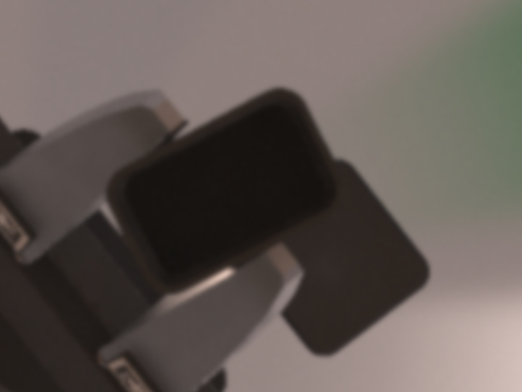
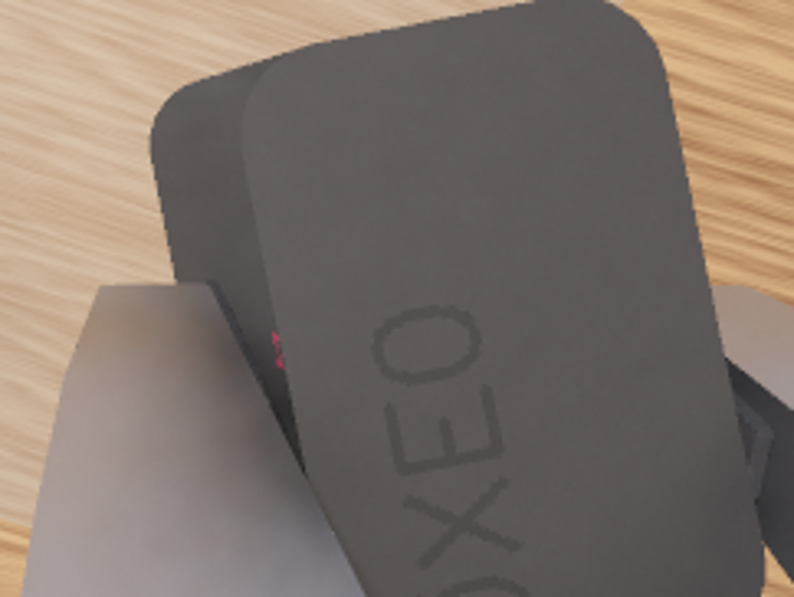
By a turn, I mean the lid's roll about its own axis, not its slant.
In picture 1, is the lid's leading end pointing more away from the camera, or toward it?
Toward

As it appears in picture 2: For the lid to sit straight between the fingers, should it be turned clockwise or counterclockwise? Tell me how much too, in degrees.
Clockwise, 11°

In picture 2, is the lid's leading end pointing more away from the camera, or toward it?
Away
